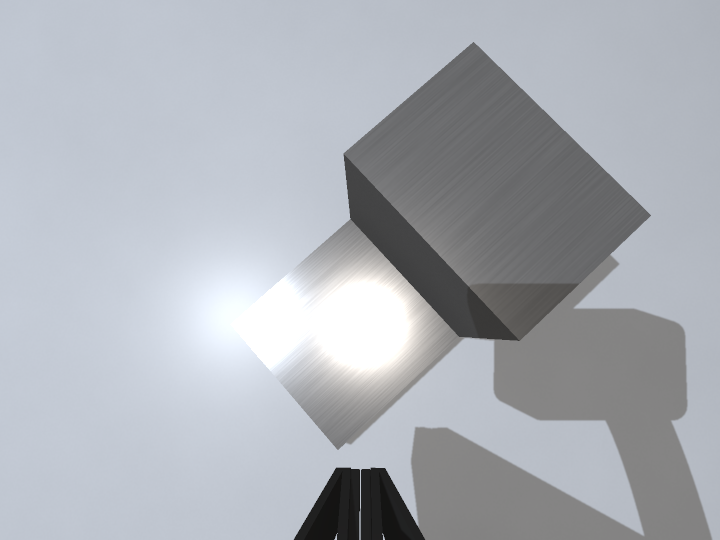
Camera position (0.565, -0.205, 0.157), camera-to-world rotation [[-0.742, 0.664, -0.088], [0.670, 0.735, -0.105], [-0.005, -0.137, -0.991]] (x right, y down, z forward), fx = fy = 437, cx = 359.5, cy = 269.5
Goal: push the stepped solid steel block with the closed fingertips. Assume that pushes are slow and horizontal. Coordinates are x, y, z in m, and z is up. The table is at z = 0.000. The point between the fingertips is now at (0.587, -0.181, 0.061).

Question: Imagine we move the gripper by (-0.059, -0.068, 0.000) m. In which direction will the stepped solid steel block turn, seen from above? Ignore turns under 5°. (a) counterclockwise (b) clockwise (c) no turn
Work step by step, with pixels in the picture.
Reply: The push goes from (360, 491) to (352, 85).
In the picture, it goes mostly up.
The center of mass is at (435, 245). Projected to the push's height, it's at (459, 217).
The push's line passes left of the center of mass.
Pushing up, left of the center of mass, turns it clockwise.
Answer: b

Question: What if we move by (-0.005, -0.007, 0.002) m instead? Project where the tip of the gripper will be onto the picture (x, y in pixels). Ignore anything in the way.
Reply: (355, 451)

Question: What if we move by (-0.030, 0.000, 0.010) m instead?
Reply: (478, 397)
